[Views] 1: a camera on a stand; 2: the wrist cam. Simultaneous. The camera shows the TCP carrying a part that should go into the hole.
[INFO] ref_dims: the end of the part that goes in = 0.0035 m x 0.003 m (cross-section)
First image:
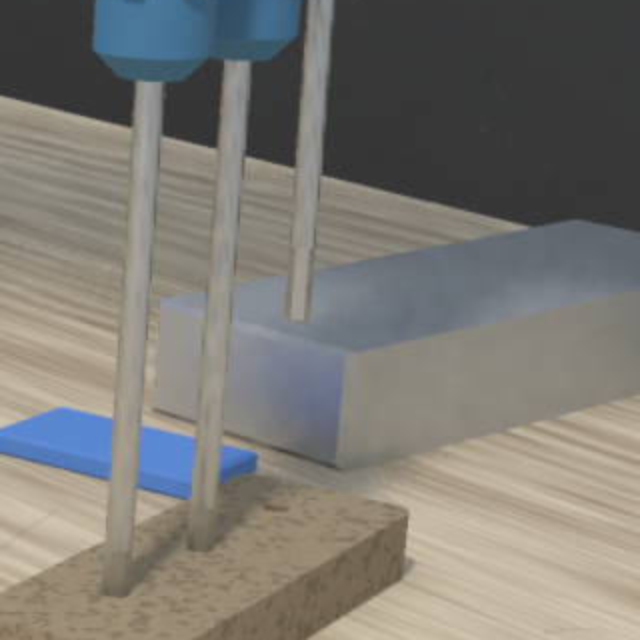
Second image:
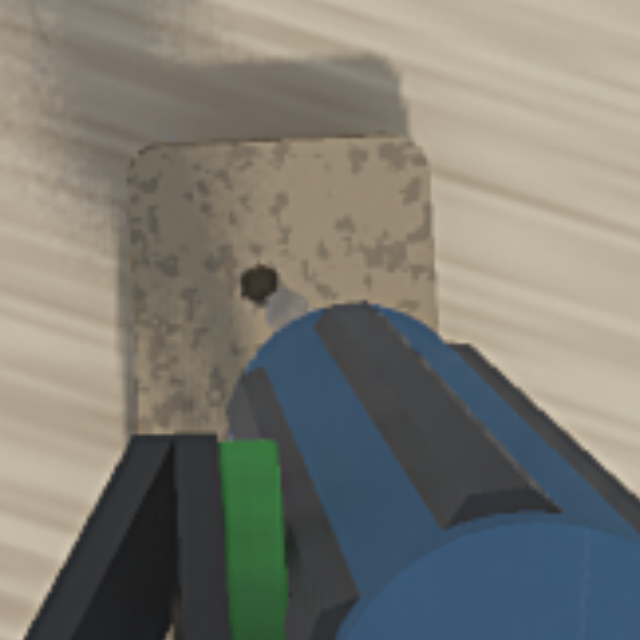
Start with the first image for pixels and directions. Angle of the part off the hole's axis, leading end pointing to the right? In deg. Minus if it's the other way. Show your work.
Leading end at (296, 319)
30 mm back along its center line: (314, 94)
If it were straight, that would be at (316, 94)
The difference has a component of 2.6 px to the left
At about 7.83 px/mm, that's 2.6 / 7.83 = 0.3 mm
Its tail end leans asin(0.3 / 30) = 1° that way, so its leading end points to the right
Answer: 1
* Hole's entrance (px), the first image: (276, 507)
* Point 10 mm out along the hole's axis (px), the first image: (282, 437)
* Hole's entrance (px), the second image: (260, 284)
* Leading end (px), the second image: (285, 308)
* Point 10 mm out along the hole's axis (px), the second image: (267, 293)
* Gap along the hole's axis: 26.4 mm
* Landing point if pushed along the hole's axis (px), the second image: (266, 282)
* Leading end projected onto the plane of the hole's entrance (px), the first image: (279, 508)
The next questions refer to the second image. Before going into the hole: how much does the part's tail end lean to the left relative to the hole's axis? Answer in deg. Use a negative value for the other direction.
0
